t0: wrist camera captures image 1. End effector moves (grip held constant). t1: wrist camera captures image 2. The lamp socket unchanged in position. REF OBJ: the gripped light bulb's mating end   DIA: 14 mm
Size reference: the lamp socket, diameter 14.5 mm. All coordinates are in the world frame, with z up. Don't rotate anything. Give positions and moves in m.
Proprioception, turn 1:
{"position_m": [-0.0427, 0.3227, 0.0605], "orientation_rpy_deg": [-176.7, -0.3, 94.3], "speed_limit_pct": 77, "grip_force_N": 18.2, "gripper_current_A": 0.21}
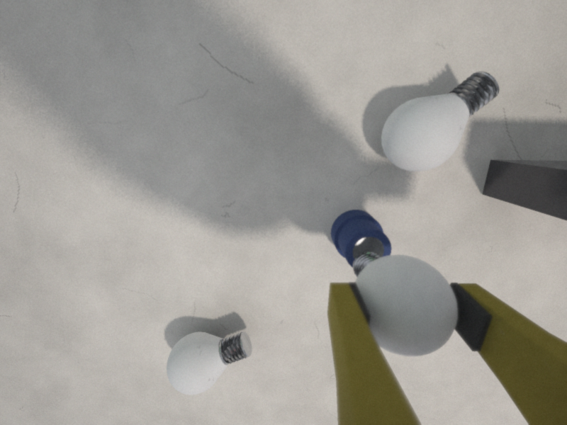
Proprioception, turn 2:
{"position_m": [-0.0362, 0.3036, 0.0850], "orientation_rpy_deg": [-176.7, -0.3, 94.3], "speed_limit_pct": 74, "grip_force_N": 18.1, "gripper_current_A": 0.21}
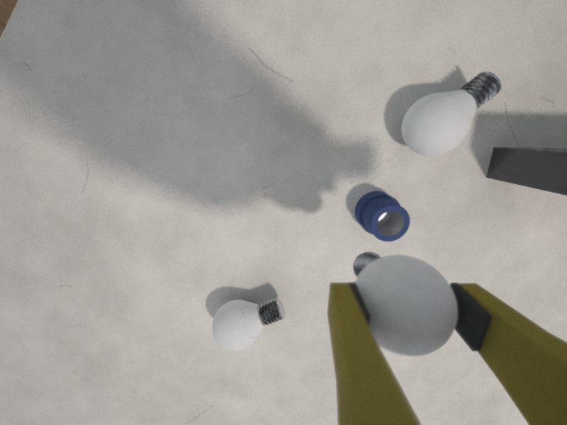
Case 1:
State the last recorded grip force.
18.1 N
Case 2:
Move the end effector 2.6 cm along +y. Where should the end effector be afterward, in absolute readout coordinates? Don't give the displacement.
[-0.0362, 0.3296, 0.0850]
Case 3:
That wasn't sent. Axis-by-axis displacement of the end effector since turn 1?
[0.0065, -0.0191, 0.0245]
